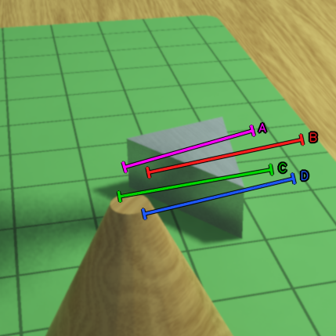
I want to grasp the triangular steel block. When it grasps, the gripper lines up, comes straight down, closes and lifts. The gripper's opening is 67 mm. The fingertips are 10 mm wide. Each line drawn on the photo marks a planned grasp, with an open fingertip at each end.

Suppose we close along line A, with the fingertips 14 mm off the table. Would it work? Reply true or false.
true
